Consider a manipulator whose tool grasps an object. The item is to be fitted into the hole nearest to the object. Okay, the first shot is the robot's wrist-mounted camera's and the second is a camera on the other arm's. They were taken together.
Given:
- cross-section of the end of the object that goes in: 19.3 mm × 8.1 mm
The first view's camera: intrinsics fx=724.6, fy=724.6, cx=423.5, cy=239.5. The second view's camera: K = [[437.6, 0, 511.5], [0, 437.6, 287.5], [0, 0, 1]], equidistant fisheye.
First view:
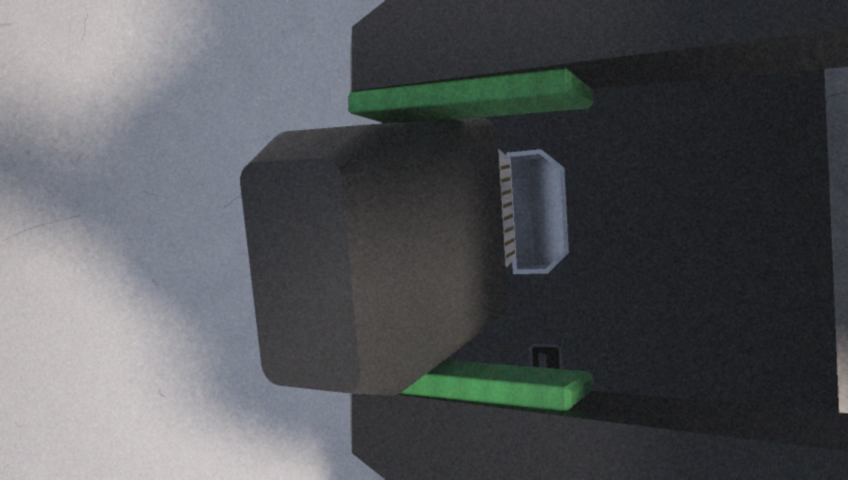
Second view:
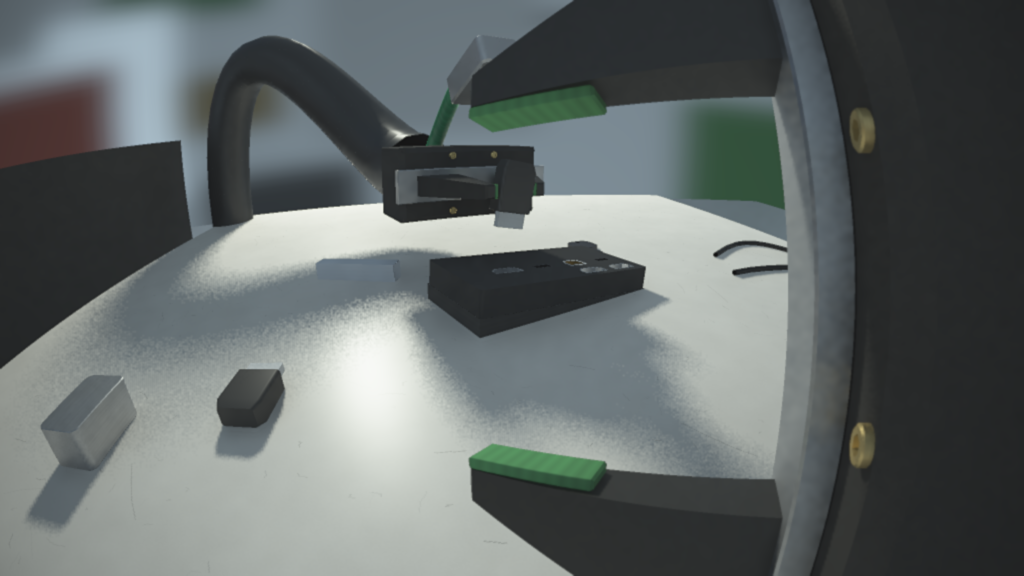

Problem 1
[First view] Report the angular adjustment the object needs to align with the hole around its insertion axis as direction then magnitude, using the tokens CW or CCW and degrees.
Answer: CCW 2
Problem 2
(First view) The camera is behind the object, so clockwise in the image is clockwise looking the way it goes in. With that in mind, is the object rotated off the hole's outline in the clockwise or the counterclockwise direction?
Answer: It's rotated off in the clockwise direction.
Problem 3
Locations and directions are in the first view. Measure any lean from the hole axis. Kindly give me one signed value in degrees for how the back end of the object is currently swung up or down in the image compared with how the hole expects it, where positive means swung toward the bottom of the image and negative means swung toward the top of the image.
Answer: +7°
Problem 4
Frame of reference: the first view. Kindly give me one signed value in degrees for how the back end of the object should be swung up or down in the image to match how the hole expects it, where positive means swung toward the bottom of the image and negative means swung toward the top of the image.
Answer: -7°
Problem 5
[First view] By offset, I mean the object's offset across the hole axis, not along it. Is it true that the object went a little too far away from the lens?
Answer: No
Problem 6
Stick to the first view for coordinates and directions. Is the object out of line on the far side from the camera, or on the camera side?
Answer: On the camera side, 1.8 mm.
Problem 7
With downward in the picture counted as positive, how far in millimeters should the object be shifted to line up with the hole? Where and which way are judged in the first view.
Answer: +0.8 mm
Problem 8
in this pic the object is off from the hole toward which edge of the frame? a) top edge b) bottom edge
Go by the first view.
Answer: a
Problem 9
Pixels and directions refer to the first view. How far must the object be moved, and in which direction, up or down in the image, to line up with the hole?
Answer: 0.8 mm down
